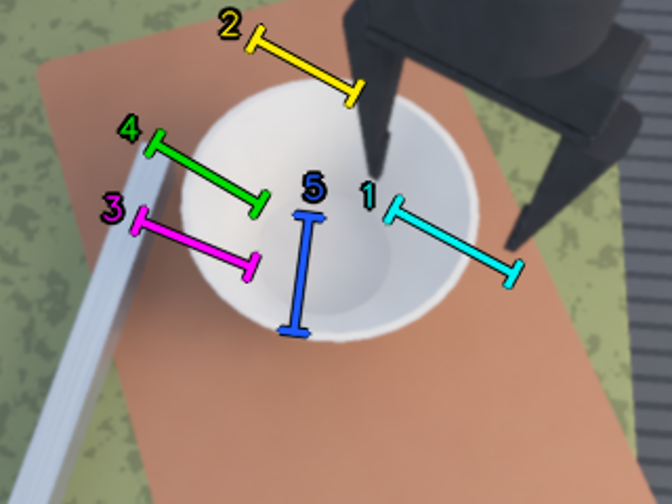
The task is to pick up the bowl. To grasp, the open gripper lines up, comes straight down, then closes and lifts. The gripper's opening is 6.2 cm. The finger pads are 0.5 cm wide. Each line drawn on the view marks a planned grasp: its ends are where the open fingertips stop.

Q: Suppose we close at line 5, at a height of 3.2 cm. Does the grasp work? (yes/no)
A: no
